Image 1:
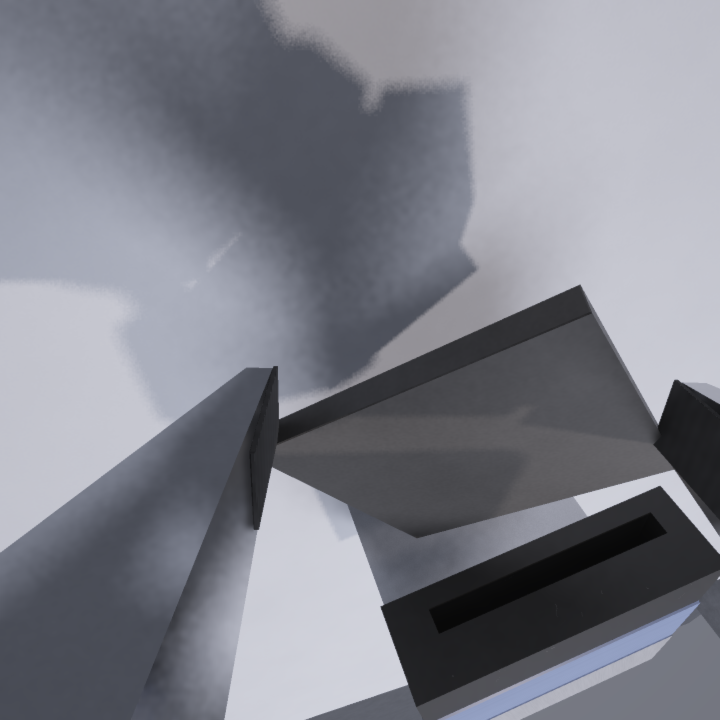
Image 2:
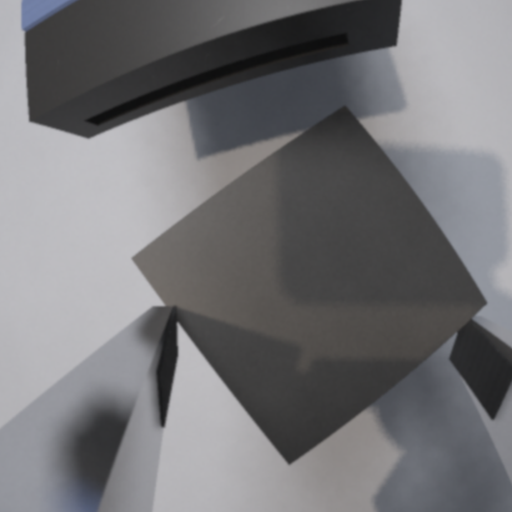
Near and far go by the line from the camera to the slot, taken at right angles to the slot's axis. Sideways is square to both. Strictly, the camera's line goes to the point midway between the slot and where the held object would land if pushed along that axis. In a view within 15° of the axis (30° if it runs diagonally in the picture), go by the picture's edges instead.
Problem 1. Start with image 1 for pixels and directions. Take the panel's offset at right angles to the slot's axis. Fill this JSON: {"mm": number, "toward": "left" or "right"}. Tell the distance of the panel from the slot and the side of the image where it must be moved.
{"mm": 6.6, "toward": "right"}
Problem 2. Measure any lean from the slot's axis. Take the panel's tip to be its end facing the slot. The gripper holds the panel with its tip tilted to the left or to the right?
The tip is tilted to the right.
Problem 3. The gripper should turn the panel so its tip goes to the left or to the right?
So the tip goes to the left.
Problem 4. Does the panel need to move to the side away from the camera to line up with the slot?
No
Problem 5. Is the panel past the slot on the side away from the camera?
Yes
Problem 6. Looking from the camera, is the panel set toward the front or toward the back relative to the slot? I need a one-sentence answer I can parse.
It is set toward the back.
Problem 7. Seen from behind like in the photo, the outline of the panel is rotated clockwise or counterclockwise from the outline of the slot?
clockwise
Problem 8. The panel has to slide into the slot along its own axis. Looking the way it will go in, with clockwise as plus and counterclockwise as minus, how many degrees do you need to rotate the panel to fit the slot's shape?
-19°
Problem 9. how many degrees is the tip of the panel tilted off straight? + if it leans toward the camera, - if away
-15°
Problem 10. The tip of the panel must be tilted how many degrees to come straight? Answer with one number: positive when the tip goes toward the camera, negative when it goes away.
+15°
